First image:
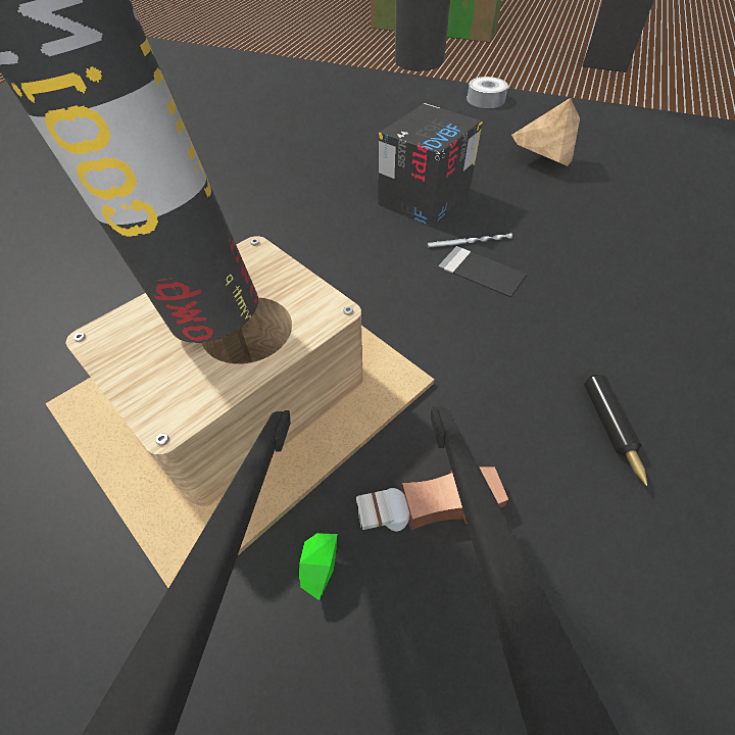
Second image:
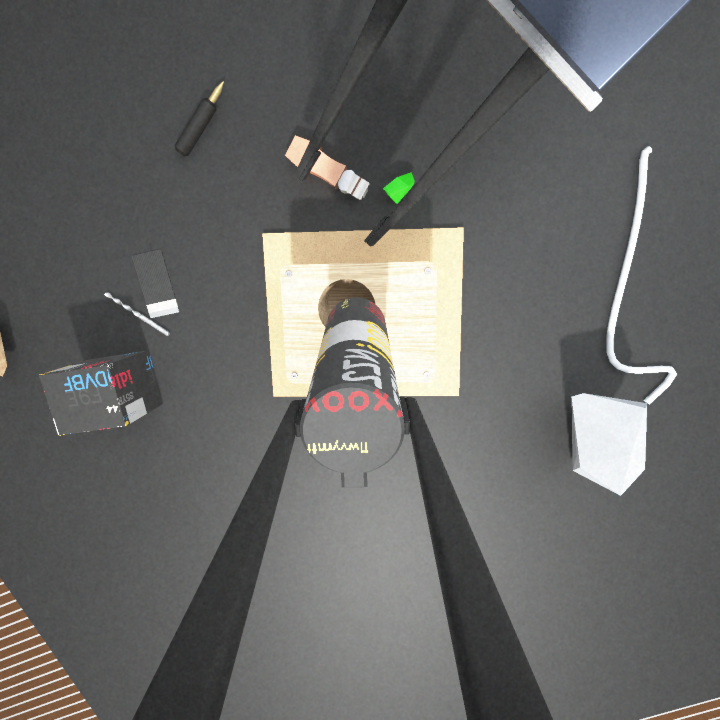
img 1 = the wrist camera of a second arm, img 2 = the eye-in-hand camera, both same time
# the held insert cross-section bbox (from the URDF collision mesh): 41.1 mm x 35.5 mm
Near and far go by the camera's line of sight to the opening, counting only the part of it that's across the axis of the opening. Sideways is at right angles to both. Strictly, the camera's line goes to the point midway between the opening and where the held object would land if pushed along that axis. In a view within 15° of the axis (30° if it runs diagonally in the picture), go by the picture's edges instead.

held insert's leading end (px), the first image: (215, 312)
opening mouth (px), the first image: (246, 328)
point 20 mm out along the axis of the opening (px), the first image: (234, 290)
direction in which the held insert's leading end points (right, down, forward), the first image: [0.17, 0.66, 0.73]
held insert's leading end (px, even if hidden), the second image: (356, 325)
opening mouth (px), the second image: (346, 308)
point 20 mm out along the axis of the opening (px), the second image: (343, 311)
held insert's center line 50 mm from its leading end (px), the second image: (355, 354)
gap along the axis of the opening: 6.4 mm
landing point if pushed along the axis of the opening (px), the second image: (357, 324)
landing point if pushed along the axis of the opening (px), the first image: (219, 323)
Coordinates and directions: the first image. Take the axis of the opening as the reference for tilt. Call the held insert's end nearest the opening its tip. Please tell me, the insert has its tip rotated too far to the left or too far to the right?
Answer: Too far to the right.
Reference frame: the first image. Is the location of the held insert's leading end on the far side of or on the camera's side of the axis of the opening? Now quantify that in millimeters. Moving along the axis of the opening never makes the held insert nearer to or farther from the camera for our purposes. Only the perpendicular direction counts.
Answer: far side, 6.9 mm
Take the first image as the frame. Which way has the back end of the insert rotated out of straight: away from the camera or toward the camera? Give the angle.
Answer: Away from the camera, 7.5°
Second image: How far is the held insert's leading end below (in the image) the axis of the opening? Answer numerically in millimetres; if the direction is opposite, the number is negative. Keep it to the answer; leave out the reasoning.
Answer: 9.6
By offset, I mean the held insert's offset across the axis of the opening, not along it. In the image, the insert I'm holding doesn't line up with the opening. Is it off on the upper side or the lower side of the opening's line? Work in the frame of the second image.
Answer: lower
